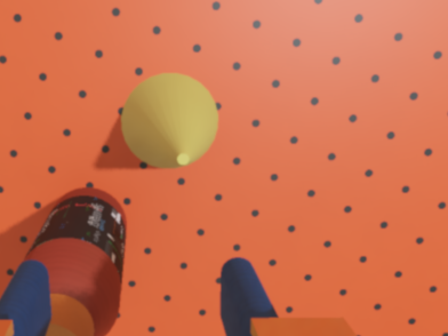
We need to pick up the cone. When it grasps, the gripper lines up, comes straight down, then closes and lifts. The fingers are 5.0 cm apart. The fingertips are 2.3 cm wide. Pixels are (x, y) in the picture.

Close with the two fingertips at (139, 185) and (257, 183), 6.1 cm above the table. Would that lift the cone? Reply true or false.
false
